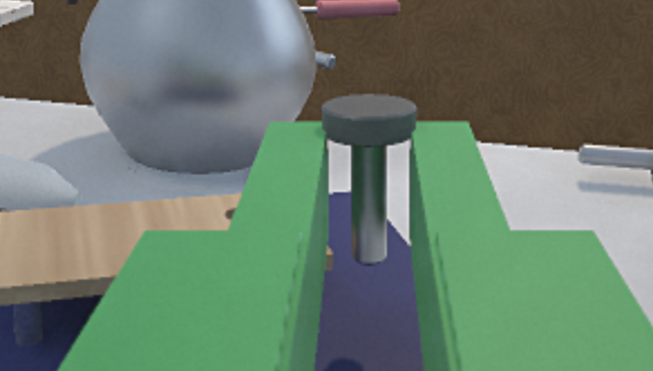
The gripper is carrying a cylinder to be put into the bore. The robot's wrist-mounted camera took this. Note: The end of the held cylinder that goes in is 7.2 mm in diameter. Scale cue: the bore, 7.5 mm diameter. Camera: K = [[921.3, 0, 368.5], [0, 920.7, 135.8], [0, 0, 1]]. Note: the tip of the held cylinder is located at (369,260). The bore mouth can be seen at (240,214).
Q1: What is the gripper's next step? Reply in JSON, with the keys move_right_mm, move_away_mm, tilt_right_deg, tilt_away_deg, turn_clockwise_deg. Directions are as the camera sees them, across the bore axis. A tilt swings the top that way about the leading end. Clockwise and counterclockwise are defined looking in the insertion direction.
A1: {"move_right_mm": -28.1, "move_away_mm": 21.2, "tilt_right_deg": 3, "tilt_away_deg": -4, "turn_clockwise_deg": 0}

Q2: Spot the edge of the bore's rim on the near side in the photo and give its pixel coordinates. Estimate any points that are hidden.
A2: (239,221)

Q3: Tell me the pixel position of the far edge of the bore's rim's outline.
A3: (242,207)

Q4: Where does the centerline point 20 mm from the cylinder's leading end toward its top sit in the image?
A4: (369,168)

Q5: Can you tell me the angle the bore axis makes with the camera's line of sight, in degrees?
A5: 65 degrees

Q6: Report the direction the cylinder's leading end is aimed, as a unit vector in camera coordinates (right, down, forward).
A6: [0.00, 0.96, 0.28]

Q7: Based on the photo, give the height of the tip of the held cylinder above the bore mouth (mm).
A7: 0.4 mm

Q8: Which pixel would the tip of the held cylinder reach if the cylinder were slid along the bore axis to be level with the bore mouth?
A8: (368,262)
